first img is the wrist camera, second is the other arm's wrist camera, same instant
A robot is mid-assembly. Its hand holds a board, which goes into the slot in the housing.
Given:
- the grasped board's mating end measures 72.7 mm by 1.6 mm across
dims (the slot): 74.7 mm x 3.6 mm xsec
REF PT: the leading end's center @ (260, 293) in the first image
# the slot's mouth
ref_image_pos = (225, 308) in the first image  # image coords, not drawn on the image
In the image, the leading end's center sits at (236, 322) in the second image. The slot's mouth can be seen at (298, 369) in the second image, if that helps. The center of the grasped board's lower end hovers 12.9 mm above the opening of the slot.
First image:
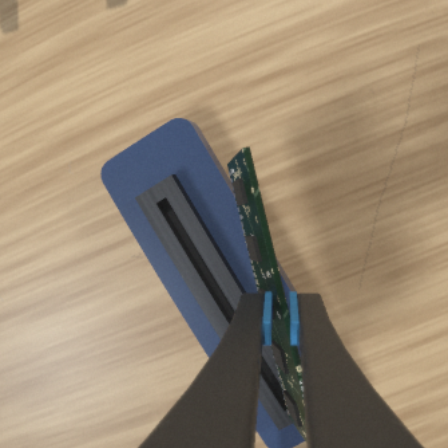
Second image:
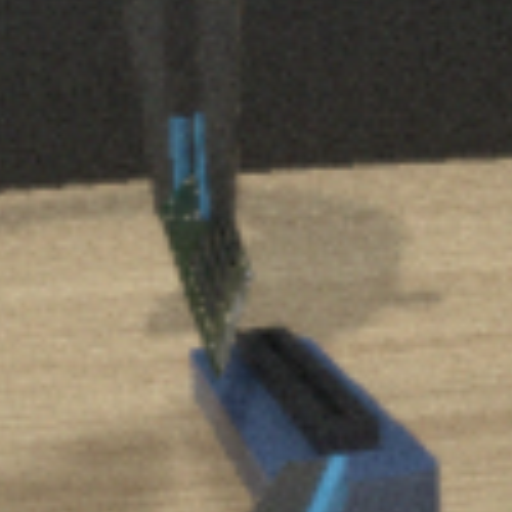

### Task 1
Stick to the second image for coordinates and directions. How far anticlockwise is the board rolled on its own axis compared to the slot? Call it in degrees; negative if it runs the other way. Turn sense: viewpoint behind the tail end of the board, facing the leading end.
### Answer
-17

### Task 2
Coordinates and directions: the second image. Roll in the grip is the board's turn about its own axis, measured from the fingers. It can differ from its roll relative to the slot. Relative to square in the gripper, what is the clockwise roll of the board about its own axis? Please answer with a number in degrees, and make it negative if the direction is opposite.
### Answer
-14

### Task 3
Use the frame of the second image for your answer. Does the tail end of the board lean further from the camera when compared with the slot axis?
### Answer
no

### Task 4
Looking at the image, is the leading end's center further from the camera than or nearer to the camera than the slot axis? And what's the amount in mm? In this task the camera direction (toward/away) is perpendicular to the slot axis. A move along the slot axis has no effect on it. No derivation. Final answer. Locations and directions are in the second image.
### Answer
3.3 mm nearer

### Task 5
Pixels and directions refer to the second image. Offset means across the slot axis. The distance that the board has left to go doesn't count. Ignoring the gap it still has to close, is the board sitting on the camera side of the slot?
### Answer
Yes

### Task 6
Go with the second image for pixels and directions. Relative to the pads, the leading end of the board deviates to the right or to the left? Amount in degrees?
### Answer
11° right

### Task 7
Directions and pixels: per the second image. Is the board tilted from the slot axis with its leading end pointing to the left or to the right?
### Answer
right

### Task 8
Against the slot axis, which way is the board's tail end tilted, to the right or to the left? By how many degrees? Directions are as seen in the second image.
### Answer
14° left
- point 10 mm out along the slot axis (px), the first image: (221, 316)
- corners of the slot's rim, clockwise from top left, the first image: (156, 203), (165, 197), (294, 406), (284, 411)
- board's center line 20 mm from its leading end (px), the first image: (273, 302)
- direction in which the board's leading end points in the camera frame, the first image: [-0.18, -0.01, 0.98]
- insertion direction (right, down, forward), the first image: [0.04, -0.12, 0.99]
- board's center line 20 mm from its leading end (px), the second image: (208, 239)
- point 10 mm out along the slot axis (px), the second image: (295, 327)
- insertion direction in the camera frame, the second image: [0.02, 0.96, 0.27]
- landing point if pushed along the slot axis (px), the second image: (241, 377)
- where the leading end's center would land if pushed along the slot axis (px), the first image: (264, 283)
